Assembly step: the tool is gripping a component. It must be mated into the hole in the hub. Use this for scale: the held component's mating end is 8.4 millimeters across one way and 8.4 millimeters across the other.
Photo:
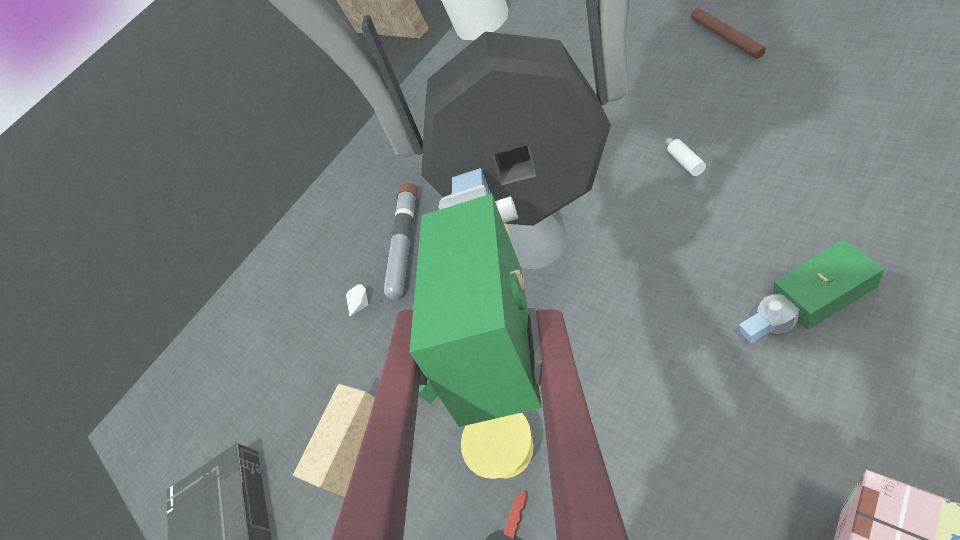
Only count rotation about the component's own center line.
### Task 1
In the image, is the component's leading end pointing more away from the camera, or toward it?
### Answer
Away
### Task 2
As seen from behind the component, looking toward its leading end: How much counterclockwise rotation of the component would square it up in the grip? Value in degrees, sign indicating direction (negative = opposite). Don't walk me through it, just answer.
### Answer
-19
